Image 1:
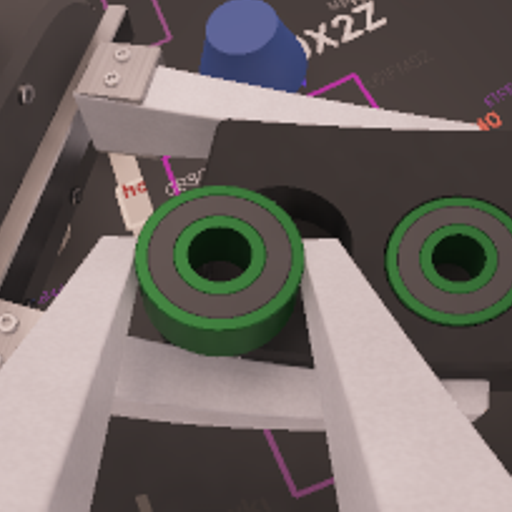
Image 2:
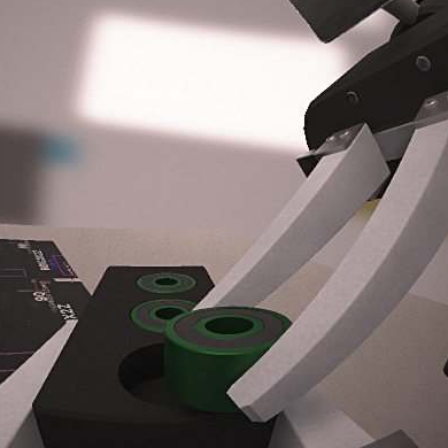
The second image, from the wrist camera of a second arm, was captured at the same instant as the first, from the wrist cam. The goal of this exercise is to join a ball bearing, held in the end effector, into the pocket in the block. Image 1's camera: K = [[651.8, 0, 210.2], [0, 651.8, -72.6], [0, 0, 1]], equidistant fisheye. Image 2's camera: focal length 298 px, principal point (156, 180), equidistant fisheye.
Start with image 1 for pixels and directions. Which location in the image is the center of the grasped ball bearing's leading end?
(219, 286)
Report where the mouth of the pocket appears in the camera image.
(277, 247)
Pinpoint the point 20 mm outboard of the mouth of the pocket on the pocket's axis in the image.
(271, 191)
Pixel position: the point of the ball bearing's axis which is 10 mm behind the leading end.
(219, 261)
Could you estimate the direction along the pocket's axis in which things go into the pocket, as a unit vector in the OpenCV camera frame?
[0.13, 0.82, 0.56]
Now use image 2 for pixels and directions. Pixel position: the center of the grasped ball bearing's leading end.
(226, 377)
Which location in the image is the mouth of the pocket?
(175, 370)
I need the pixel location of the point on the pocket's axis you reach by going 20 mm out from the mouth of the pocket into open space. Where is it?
(177, 298)
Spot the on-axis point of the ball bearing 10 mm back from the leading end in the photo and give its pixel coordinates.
(228, 338)
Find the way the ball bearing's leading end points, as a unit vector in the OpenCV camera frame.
[0.02, 0.99, -0.12]
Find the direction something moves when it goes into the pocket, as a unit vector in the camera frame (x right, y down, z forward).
[0.00, 1.00, 0.00]
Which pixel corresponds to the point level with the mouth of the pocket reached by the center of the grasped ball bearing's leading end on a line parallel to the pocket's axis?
(225, 387)
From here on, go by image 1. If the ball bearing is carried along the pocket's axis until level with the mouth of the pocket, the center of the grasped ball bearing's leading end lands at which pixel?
(221, 293)
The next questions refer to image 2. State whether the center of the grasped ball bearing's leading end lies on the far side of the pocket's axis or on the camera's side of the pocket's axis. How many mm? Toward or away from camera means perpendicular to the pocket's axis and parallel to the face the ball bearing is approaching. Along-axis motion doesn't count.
Camera's side, 6.3 mm
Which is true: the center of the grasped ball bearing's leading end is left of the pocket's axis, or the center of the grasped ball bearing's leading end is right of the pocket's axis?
Right
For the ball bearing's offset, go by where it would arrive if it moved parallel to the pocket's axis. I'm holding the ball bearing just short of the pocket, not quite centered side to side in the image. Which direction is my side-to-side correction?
Leftward.
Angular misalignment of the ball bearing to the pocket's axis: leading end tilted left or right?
Right
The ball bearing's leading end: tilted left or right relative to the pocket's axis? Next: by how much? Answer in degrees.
Right, 2°
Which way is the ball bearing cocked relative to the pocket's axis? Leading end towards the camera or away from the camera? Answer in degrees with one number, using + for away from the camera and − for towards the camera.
-7
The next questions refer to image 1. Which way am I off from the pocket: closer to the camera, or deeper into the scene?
Closer to the camera.
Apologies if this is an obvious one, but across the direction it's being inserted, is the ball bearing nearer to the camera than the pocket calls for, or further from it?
nearer
